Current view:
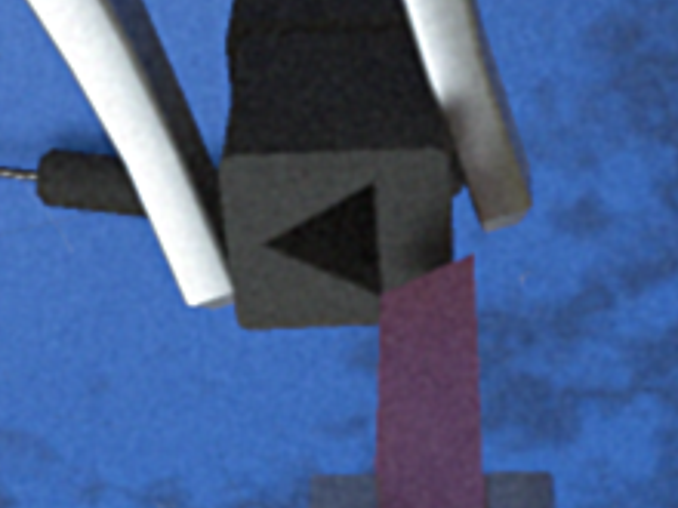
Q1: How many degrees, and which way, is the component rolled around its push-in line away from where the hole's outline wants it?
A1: 5.5° clockwise.
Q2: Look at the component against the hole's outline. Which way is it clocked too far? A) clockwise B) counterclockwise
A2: A
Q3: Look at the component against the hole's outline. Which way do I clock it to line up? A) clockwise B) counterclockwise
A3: B
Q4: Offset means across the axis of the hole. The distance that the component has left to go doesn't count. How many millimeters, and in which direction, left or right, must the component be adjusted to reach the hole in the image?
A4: 9.6 mm, left
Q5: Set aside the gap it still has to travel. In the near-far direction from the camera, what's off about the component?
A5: It's too far from the camera.
